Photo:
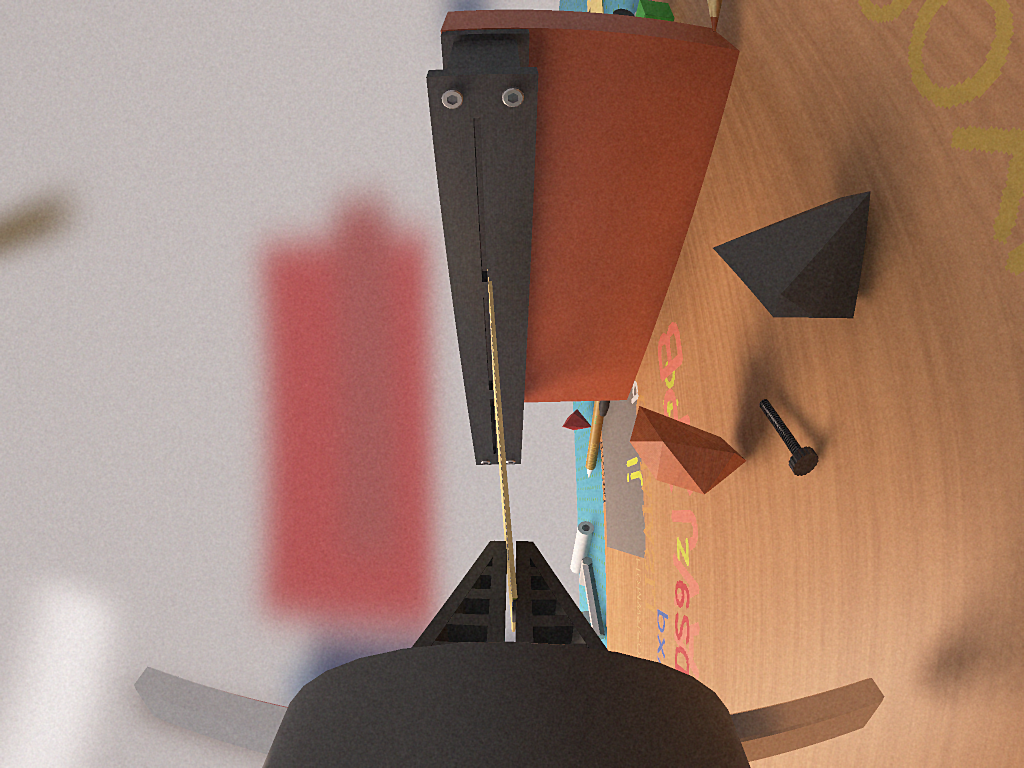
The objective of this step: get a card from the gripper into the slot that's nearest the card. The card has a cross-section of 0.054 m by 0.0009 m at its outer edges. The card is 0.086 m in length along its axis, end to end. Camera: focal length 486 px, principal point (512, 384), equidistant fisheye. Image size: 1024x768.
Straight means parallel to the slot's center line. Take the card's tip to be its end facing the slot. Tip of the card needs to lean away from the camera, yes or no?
No
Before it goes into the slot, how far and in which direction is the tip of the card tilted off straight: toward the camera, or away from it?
3° away from the camera
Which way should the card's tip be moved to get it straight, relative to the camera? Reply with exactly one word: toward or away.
toward
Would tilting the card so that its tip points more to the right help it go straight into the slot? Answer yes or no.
yes
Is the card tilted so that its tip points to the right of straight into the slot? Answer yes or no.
no
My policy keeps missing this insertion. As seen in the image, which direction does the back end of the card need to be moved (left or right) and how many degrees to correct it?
Left, 3 degrees
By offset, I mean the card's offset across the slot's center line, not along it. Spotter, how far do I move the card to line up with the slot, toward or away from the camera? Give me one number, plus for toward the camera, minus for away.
-21 mm
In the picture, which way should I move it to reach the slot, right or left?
left
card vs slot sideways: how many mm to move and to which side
1 mm, left
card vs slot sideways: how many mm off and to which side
1 mm, right
